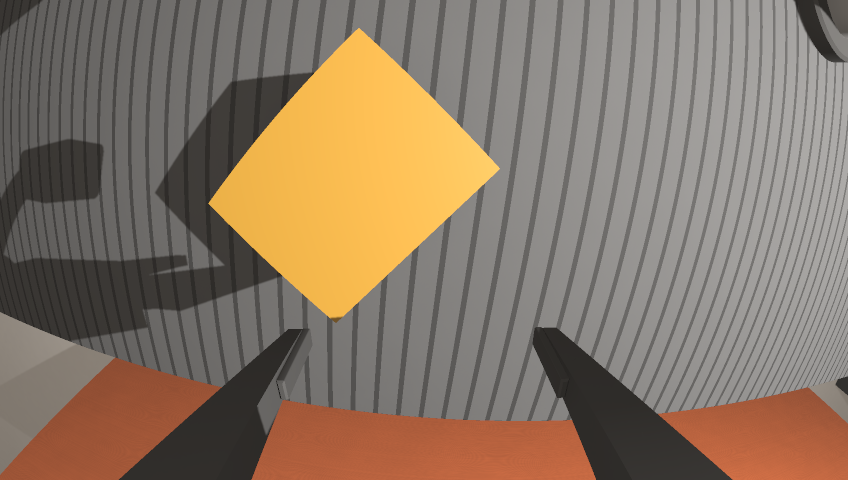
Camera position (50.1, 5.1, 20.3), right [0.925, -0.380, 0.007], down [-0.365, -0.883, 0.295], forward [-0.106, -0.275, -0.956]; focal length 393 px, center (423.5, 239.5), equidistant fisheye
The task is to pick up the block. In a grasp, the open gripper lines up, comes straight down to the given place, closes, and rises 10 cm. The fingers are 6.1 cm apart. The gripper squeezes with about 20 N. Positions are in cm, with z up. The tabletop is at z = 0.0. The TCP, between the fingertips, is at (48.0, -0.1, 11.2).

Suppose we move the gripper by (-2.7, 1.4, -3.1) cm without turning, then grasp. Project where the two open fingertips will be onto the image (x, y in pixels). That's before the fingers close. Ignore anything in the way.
(254, 281) and (423, 283)

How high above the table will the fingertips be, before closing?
8.1 cm

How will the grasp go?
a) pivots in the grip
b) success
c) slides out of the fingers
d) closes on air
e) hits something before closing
c

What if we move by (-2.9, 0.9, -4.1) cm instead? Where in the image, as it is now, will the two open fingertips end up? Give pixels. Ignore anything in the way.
(265, 284) and (422, 286)

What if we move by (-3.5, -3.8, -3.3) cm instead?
(305, 393) and (453, 397)

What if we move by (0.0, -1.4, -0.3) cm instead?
(336, 367) and (541, 364)

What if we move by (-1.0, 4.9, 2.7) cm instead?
(136, 213) and (440, 205)

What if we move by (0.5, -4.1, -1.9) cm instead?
(392, 395) and (558, 388)

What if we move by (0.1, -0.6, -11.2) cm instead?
(371, 236) and (483, 235)

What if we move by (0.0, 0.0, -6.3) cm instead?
(349, 258) and (494, 257)
